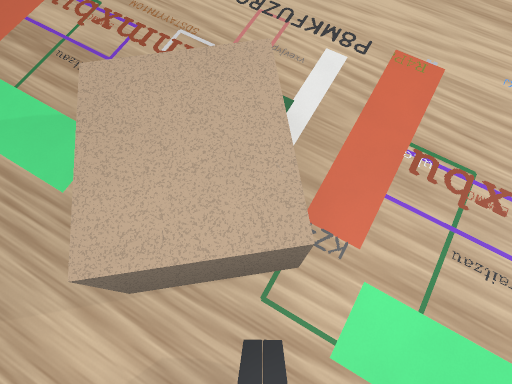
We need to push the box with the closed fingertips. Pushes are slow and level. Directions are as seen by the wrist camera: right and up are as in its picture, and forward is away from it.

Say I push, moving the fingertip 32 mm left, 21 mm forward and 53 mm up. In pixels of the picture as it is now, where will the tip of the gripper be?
(194, 218)

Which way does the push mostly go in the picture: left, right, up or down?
up

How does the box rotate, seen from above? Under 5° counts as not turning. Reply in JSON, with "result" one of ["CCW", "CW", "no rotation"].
{"result": "CW"}
